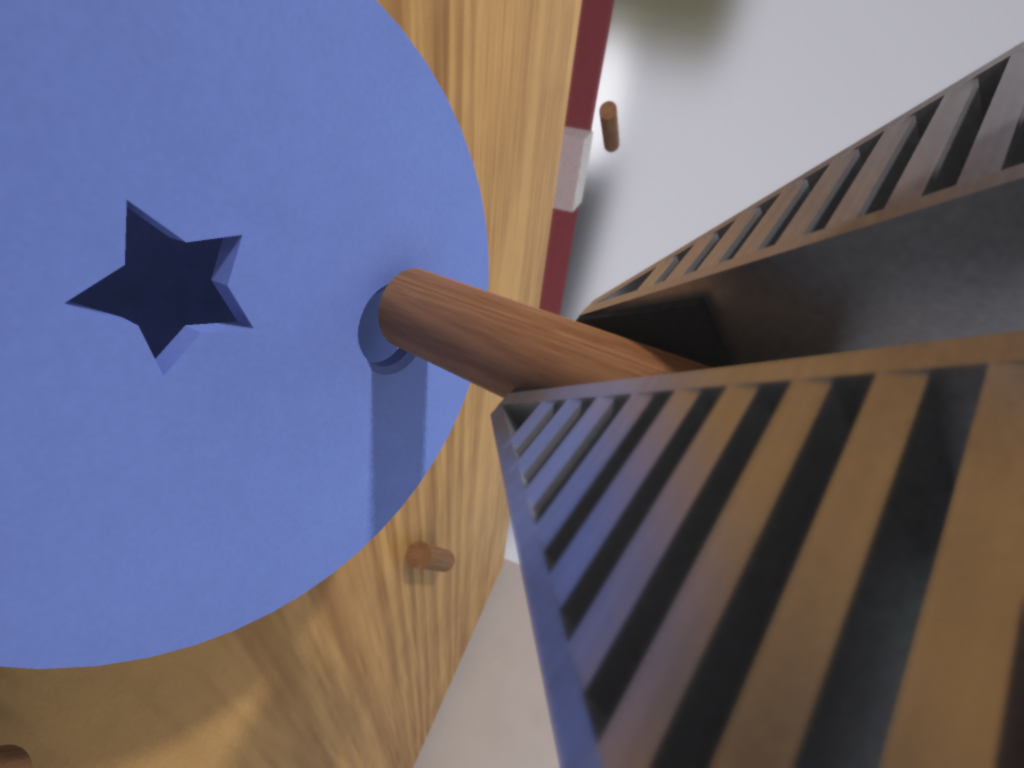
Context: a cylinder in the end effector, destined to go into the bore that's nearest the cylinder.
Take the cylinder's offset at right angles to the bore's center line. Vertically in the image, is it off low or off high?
High

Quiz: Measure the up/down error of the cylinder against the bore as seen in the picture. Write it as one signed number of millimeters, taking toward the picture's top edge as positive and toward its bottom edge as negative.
+4 mm

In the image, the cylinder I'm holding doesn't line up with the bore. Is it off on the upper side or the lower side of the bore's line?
upper

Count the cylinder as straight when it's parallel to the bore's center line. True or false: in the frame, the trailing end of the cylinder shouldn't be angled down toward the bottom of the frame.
True

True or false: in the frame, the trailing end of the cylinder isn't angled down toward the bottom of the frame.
False

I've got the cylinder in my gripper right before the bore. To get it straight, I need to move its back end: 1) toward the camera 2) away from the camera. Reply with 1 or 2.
2
